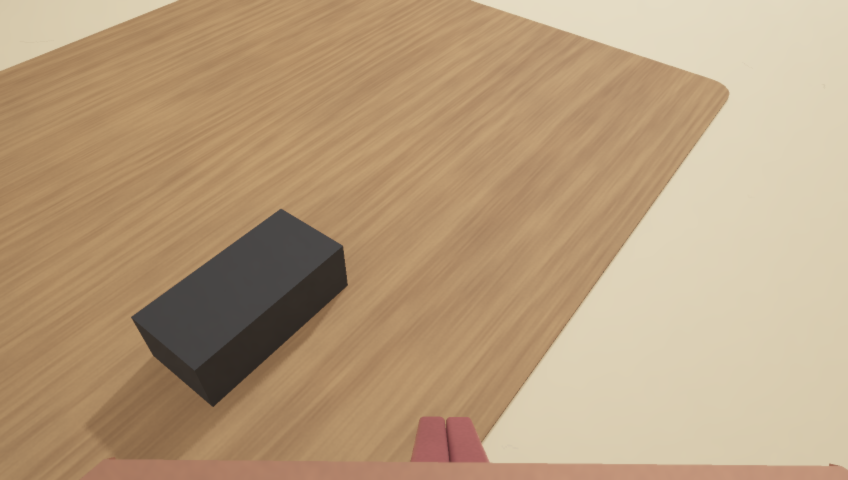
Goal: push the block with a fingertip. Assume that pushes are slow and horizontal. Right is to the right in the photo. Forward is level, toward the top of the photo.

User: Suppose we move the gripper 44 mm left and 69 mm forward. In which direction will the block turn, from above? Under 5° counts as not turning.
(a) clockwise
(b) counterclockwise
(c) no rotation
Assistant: b

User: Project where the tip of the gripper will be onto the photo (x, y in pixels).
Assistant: (299, 231)

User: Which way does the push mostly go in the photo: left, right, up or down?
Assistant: up

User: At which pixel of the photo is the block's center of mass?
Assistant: (249, 299)
